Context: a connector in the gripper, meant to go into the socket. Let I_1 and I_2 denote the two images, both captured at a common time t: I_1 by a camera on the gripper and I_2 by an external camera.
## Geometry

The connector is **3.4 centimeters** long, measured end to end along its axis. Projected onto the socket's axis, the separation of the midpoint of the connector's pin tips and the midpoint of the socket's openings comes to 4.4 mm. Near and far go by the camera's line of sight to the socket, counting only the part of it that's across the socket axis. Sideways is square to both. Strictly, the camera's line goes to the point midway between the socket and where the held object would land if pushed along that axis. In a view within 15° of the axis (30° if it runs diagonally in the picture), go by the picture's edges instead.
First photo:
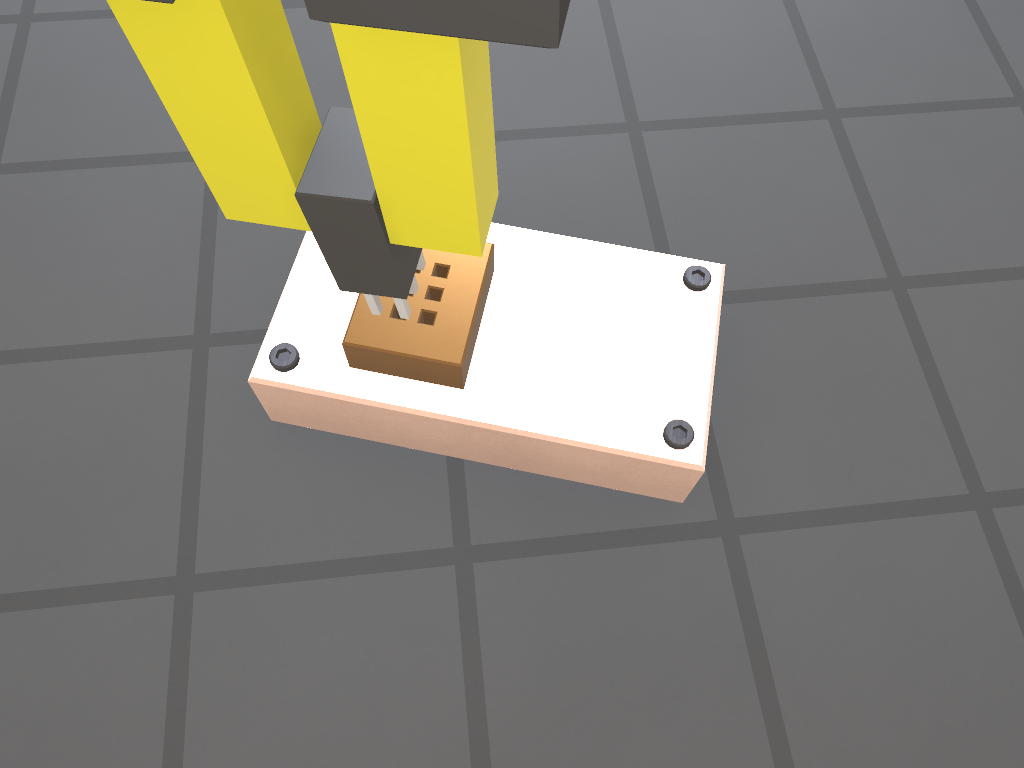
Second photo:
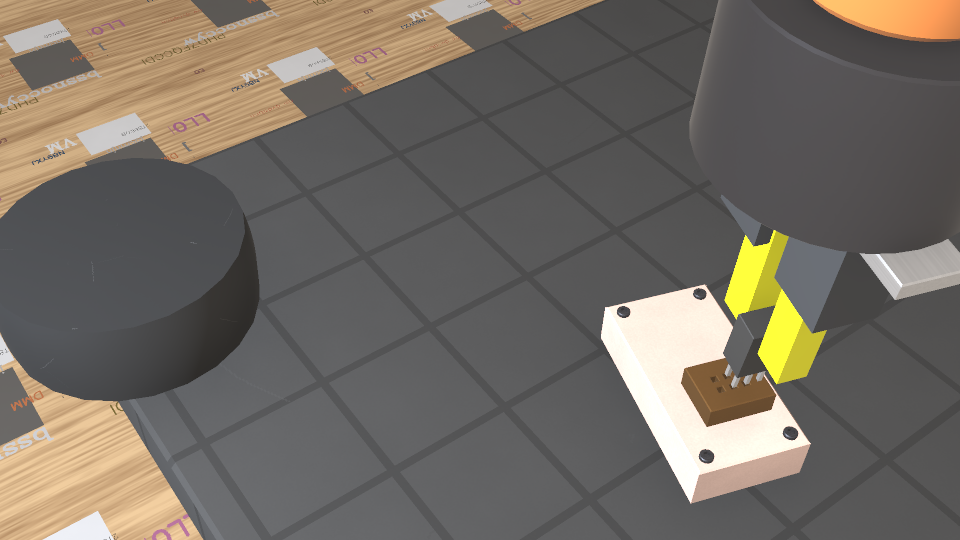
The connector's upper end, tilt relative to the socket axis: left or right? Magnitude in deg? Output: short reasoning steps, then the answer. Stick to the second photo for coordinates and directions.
Tip at x=743, y=376
30 mm back along its center line: x=764, y=327
If it were straight, that would be at x=759, y=321
The difference has a component of 6.3 px right
At about 3.01 px/mm, that's 6.3 / 3.01 = 2.1 mm
Its upper end leans asin(2.1 / 30) = 4° that way, so its tip points left
Answer: 4° right
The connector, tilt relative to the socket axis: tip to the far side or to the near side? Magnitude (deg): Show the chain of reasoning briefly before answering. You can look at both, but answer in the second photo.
Tip at x=743, y=376
30 mm back along its center line: x=764, y=327
If it were straight, that would be at x=759, y=321
The difference has a component of 4.6 px to the near side
At about 2.07 px/mm, that's 4.6 / 2.07 = 2.2 mm
Its upper end leans asin(2.2 / 30) = 4° that way, so its tip points to the far side
Answer: 4° to the far side
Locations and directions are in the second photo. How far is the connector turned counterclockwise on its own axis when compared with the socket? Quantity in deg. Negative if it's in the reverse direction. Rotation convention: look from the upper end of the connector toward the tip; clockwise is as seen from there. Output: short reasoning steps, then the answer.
Across its tip, its midline runs from x=738, y=369 to x=747, y=384
Matched to the socket, that would run from x=738, y=369 to x=747, y=384
So it's rolled about 0°
Answer: 0
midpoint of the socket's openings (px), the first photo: x=420, y=291
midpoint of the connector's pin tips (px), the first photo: x=399, y=288
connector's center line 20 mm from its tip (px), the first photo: x=373, y=215
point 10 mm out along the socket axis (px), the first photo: x=416, y=259
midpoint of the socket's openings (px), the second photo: x=730, y=380
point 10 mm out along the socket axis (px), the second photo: x=735, y=363
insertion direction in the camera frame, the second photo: [-0.02, 0.71, 0.70]
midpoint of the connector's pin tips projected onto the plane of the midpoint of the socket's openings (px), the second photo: x=740, y=384
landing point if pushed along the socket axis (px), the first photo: x=401, y=301
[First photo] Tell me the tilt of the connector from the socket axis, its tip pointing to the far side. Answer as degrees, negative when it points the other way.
-2
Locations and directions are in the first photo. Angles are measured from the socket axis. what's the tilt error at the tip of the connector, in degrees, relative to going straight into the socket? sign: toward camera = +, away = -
+2°
